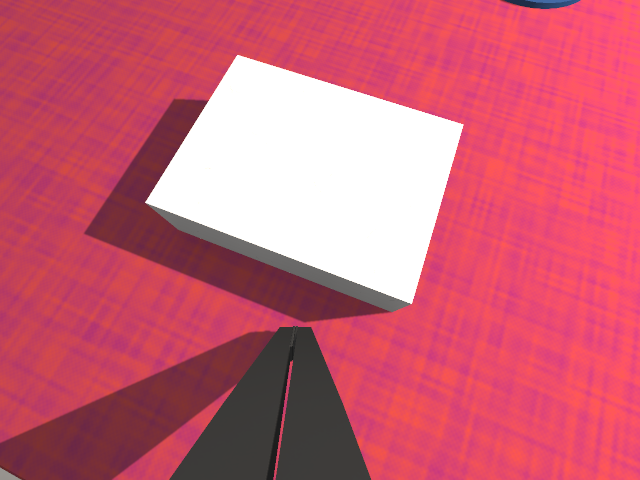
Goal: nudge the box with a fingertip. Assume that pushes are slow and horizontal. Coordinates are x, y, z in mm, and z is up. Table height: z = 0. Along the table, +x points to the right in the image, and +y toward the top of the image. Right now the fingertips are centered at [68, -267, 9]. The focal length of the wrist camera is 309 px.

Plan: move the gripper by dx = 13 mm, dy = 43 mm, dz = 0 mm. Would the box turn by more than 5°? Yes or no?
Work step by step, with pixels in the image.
The push goes from [295, 332] to [324, 241].
In the image, it goes mostly up.
The center of mass is at [312, 180]. Projected to the push's height, it's at [313, 187].
The push's line passes right of the center of mass.
Pushing up, right of the center of mass, turns it counterclockwise.
Answer: Yes
